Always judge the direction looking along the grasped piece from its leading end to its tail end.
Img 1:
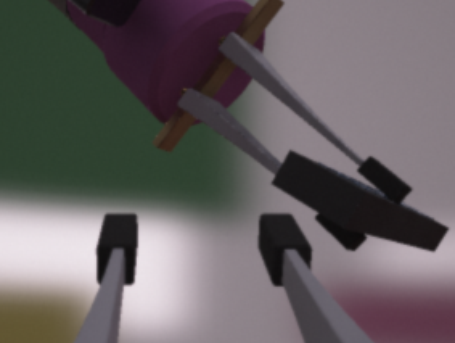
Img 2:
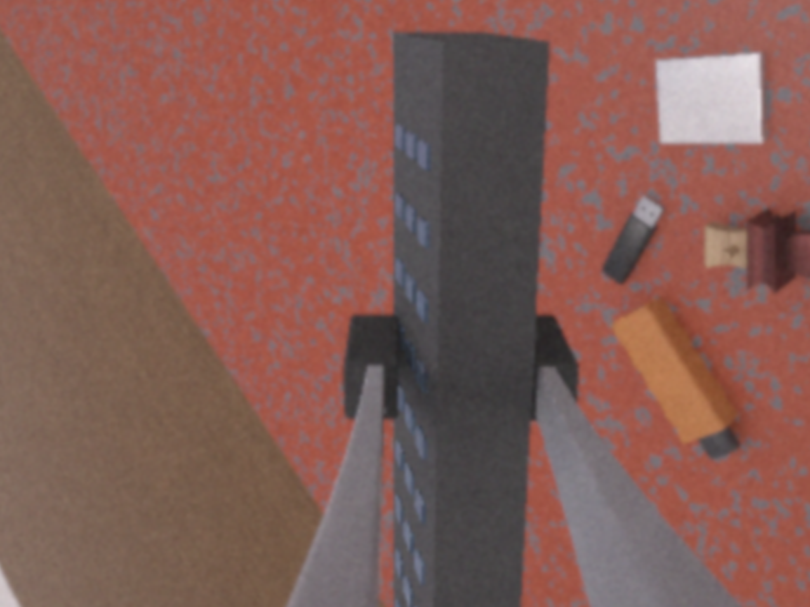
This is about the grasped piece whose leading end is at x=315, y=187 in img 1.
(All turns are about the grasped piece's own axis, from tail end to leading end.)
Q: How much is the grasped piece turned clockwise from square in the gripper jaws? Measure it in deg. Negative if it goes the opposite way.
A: -12
